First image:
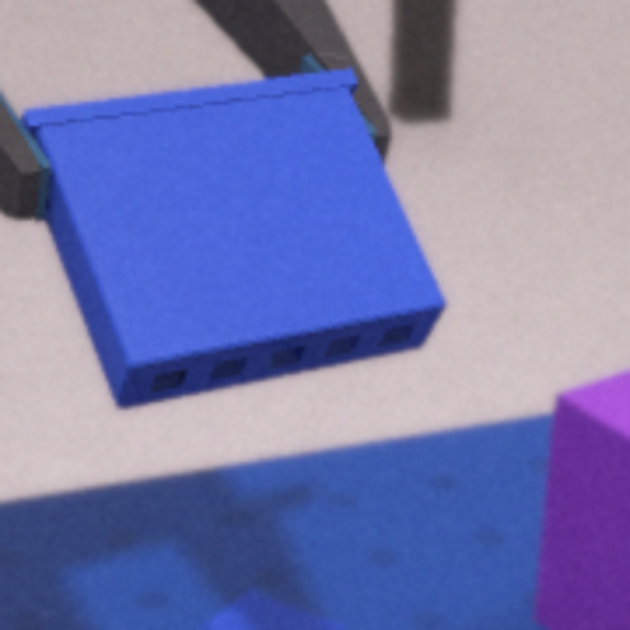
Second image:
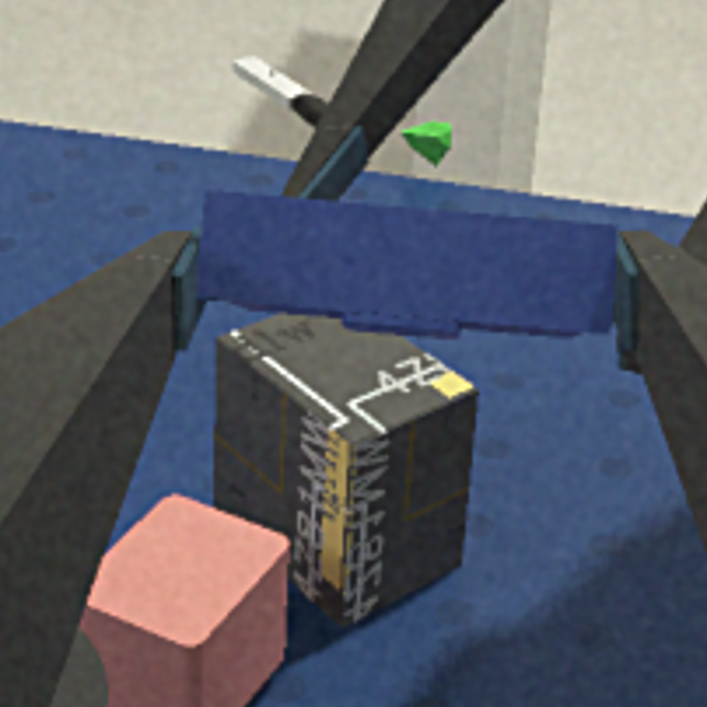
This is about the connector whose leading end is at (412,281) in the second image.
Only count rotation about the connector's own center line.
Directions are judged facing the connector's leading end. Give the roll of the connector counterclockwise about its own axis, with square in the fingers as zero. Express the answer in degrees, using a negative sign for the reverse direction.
5
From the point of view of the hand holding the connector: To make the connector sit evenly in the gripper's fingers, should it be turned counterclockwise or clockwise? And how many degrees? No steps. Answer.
5° counterclockwise
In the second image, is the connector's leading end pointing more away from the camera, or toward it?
away
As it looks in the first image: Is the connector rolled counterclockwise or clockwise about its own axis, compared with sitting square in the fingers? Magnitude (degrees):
5° counterclockwise
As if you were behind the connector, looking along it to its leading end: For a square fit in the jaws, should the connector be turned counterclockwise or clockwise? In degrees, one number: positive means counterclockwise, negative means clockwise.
5
